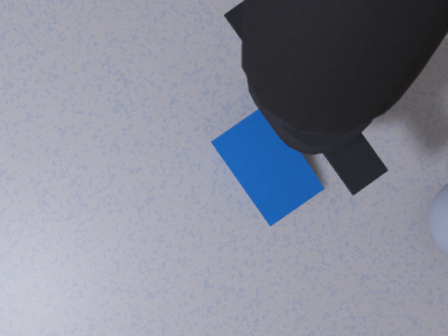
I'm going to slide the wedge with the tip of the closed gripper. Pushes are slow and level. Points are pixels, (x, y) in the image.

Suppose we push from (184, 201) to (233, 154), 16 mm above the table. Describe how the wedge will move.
It slides, and turns clockwise by about 5° (seen from above).
